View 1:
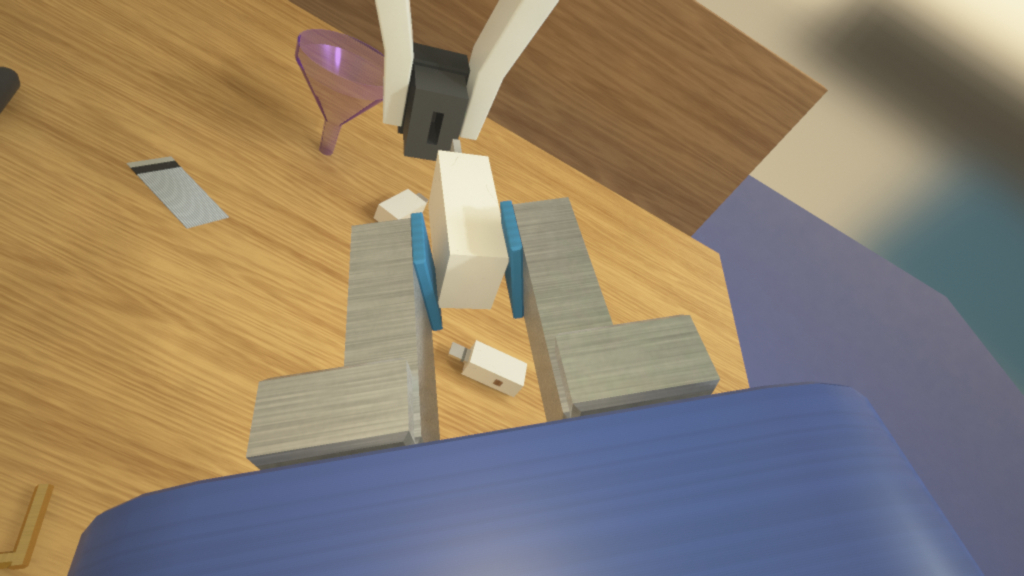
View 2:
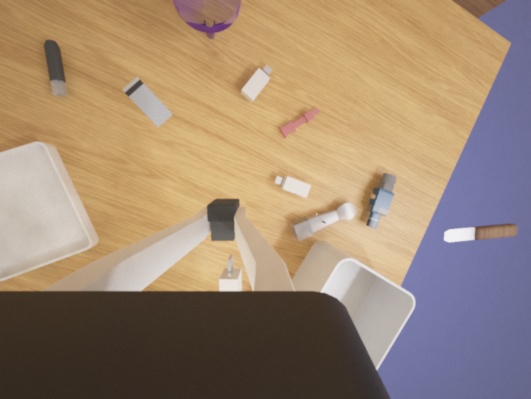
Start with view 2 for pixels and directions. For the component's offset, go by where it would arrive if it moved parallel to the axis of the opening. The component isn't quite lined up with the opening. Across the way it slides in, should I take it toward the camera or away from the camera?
away
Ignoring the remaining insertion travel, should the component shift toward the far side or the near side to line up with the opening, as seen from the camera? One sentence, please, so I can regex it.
It should shift toward the far side.
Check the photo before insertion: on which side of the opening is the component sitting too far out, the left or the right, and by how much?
The right, 3.1 mm
